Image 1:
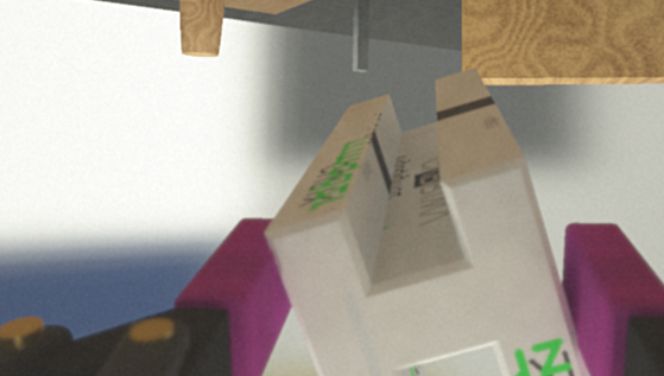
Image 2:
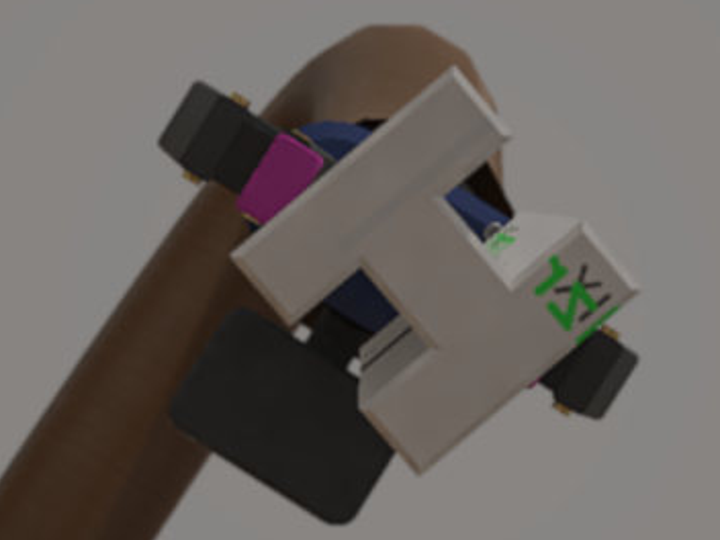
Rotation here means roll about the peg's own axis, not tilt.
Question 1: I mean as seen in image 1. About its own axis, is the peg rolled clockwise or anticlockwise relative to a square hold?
anticlockwise
